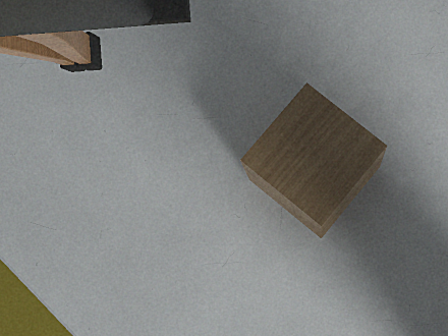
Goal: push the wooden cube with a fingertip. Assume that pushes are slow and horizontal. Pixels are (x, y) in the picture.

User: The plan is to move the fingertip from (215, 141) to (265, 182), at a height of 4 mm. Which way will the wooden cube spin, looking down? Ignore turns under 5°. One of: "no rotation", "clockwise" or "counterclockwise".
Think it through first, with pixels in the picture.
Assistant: In the picture, it goes mostly right.
The center of mass is at (314, 163). Projected to the push's height, it's at (314, 172).
The push's line passes below the center of mass.
Pushing right, below the center of mass, turns it counterclockwise.
Answer: counterclockwise
